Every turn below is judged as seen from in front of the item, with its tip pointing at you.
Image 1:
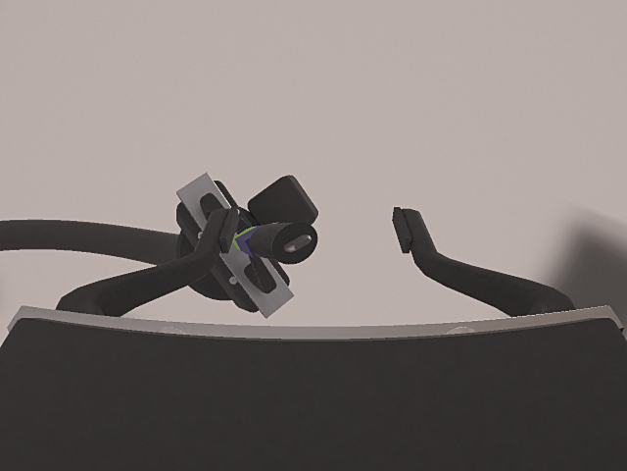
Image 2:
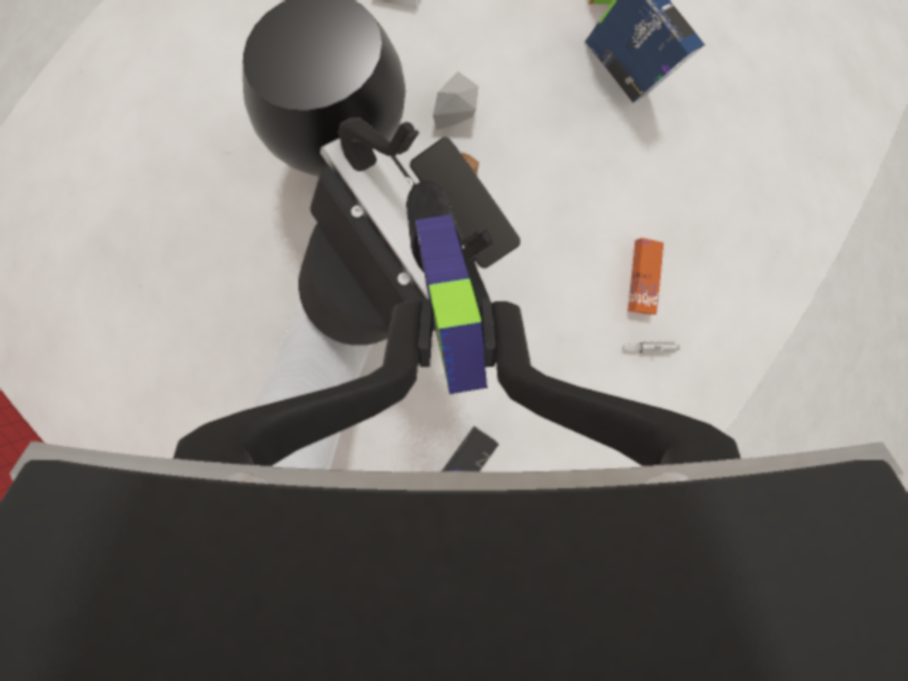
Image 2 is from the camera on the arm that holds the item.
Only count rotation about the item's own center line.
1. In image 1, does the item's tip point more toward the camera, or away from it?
toward
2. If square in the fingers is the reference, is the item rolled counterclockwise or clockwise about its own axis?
clockwise
